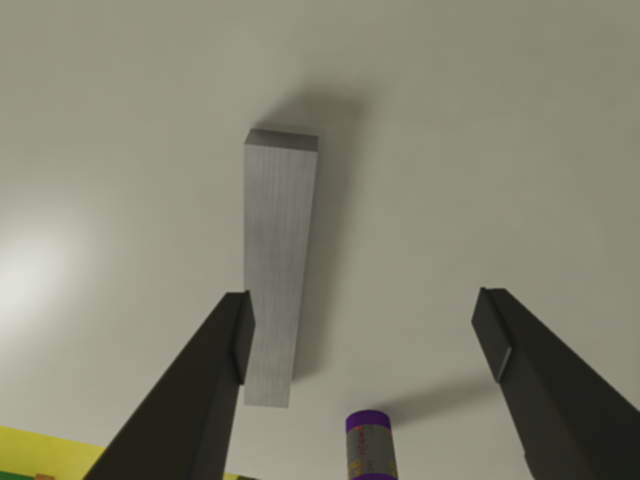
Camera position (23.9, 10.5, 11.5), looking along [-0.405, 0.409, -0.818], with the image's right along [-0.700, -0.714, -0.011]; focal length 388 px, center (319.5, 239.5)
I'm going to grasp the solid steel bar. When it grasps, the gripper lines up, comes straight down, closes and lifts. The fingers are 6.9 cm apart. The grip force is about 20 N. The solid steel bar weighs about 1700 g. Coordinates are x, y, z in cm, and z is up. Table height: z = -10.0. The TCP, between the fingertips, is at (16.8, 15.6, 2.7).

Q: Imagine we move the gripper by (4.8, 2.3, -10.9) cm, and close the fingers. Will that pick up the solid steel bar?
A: No

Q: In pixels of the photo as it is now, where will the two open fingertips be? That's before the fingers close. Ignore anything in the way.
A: (184, 131) and (317, 127)
